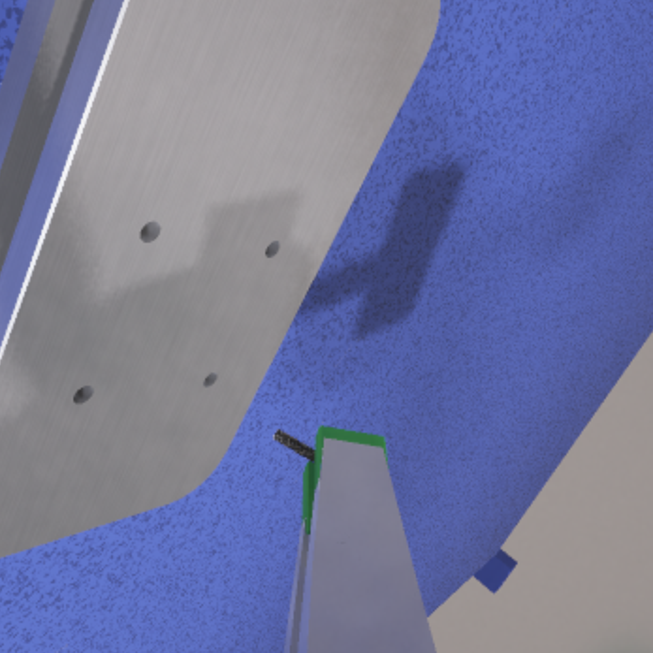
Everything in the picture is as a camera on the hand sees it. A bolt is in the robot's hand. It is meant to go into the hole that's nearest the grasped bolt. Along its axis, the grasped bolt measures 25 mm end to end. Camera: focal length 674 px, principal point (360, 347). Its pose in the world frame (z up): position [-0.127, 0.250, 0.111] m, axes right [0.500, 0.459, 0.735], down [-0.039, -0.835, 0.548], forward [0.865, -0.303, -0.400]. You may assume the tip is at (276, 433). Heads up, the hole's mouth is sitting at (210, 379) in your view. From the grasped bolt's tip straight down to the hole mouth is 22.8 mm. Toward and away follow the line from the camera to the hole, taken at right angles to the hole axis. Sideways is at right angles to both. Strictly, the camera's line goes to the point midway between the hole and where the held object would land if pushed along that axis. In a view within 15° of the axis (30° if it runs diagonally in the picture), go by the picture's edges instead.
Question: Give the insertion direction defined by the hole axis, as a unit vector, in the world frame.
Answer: [0.00, 0.00, -1.00]
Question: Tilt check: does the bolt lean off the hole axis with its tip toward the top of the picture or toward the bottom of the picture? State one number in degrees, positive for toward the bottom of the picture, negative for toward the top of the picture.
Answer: 10
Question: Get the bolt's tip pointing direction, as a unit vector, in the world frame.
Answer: [-0.22, -0.07, -0.97]
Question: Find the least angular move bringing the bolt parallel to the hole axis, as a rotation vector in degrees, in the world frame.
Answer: [4, -13, 0]
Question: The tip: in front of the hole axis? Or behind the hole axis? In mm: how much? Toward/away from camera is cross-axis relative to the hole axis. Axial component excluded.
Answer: Behind, 0.5 mm
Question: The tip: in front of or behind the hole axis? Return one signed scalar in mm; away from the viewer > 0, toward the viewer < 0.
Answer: 0.5
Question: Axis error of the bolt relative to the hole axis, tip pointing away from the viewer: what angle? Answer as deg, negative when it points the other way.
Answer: -9
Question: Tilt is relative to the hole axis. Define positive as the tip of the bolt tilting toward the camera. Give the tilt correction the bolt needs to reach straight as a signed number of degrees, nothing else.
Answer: -9
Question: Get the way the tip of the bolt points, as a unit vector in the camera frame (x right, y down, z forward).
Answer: [-0.86, -0.47, 0.22]
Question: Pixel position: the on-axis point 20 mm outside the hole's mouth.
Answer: (265, 428)
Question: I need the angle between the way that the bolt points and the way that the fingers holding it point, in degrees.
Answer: 60 degrees
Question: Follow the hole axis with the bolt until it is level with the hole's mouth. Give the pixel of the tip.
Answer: (213, 378)
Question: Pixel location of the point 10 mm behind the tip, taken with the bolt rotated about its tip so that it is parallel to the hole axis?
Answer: (306, 460)
